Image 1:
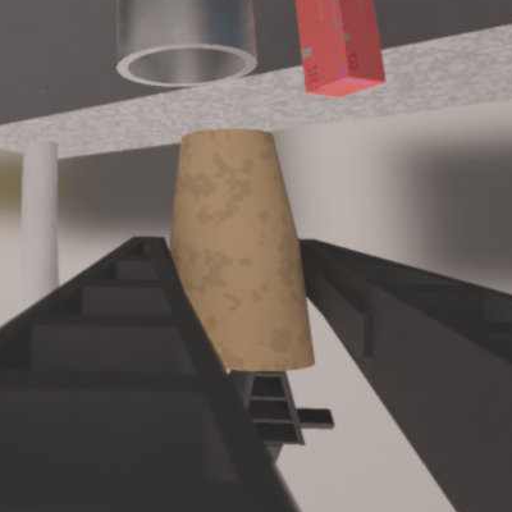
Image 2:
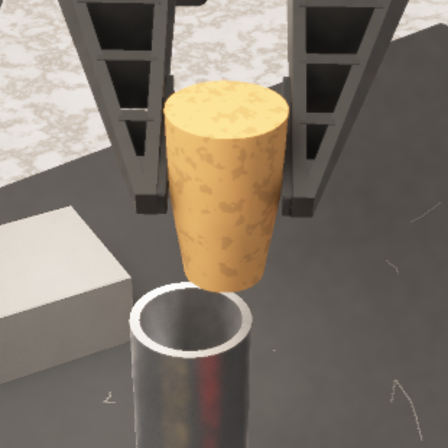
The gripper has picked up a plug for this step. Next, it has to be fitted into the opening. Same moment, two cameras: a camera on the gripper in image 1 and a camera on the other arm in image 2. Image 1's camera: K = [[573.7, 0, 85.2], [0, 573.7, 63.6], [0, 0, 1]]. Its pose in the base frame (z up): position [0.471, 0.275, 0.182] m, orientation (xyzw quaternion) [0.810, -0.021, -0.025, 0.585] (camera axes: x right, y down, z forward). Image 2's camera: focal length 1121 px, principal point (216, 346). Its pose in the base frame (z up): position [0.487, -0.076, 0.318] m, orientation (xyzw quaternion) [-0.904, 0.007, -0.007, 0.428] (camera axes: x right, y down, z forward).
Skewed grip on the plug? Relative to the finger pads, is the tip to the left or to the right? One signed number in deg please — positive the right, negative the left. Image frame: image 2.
0.0
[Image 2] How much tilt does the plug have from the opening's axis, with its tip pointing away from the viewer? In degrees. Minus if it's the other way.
0.0
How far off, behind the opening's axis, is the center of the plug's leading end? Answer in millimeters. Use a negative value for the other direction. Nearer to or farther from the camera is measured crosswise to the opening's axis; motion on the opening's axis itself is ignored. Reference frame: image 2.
-1
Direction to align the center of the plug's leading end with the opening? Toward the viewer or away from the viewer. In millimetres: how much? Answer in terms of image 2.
Away, 1 mm
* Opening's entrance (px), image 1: (185, 67)
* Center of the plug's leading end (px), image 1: (226, 137)
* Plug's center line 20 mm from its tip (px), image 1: (232, 232)
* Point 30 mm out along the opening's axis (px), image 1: (191, 202)
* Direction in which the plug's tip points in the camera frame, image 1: [0.02, -0.95, 0.31]
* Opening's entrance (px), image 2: (190, 318)
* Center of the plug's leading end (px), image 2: (224, 269)
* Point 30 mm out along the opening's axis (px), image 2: (189, 218)
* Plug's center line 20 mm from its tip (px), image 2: (225, 199)
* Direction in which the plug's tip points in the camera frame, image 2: [-0.01, 0.77, 0.63]
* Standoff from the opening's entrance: 16 mm
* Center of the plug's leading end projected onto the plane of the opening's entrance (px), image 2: (223, 320)
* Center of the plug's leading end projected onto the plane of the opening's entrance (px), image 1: (222, 68)
